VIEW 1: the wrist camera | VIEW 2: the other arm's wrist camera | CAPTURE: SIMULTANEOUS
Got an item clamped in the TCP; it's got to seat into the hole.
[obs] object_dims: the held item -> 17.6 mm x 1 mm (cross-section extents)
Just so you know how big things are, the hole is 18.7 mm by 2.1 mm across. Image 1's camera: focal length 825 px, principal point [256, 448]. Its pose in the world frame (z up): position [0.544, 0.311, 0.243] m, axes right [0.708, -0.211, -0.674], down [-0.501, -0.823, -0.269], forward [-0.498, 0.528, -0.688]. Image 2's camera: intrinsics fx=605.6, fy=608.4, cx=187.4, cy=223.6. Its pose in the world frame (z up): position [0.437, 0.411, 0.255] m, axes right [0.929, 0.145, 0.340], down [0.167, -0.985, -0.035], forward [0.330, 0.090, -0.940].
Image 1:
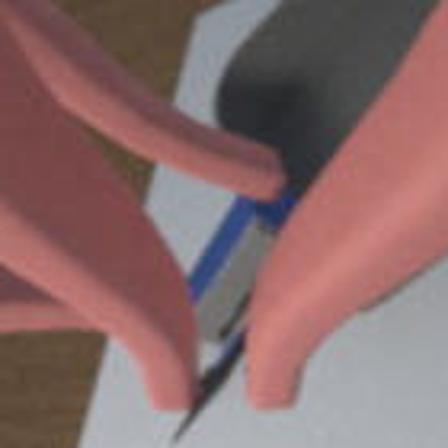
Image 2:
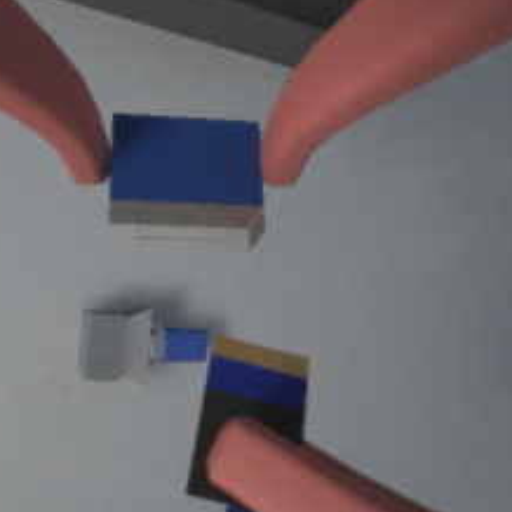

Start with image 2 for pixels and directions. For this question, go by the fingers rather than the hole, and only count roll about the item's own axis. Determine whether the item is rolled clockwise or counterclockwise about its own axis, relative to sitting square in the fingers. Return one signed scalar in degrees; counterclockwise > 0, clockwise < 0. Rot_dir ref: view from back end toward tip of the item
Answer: -30
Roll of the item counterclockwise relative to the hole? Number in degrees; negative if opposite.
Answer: 0
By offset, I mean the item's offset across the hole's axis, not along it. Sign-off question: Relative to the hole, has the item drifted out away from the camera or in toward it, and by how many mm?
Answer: In toward the camera, 3.1 mm
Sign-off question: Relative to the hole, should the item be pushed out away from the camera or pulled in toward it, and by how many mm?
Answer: Out away from the camera, 3.1 mm
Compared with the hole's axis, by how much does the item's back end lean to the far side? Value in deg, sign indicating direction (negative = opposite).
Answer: -20
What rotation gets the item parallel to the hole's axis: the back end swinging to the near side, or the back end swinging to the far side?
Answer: Far side
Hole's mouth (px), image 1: [246, 305]
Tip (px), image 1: [261, 304]
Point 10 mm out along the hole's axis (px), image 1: [247, 335]
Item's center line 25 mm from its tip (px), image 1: [203, 402]
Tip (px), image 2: [261, 347]
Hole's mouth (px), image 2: [183, 239]
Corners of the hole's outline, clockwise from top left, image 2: [136, 235], [230, 239], [228, 242], [136, 239]
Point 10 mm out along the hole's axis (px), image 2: [183, 288]
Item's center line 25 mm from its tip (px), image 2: [243, 491]
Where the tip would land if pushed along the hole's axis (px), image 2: [256, 232]
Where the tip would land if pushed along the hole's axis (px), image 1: [256, 238]
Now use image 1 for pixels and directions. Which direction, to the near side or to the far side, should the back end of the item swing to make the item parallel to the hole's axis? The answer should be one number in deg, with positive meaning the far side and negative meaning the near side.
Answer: -2
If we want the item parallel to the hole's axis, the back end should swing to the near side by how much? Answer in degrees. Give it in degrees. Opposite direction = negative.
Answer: 2
